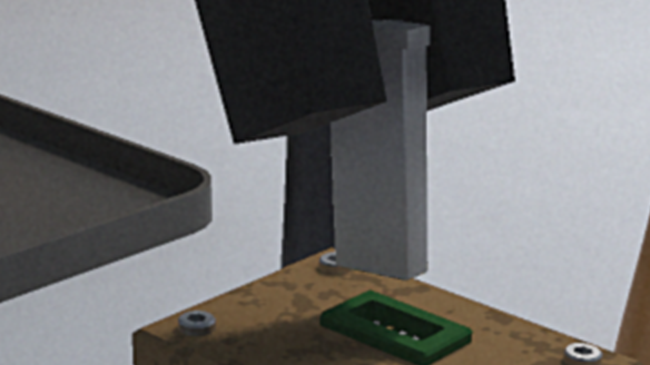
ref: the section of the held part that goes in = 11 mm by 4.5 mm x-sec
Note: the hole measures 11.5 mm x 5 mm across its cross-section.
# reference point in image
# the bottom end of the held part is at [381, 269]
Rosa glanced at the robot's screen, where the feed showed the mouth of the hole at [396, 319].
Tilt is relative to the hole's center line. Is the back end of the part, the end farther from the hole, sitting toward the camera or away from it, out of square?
Away from it

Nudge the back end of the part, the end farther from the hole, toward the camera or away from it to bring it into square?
Toward the camera

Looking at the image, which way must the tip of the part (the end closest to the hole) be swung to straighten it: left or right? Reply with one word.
left

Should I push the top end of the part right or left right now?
Right

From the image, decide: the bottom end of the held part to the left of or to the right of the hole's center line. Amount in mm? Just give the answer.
2 mm left

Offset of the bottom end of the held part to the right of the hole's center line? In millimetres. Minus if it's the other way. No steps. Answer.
-2
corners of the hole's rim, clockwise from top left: [345, 311], [372, 298], [447, 327], [421, 341]

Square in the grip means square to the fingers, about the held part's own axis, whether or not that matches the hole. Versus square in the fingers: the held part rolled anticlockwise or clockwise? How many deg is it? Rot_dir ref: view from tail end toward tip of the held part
22° anticlockwise
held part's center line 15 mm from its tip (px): [378, 144]
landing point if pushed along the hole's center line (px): [379, 307]
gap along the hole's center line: 5 mm

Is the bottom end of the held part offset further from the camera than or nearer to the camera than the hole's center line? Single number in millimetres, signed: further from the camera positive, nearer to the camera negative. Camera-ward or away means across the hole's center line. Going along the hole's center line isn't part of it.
+3

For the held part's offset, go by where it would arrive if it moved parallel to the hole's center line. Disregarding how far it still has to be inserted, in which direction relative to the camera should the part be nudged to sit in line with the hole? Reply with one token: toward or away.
toward
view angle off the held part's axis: 73°
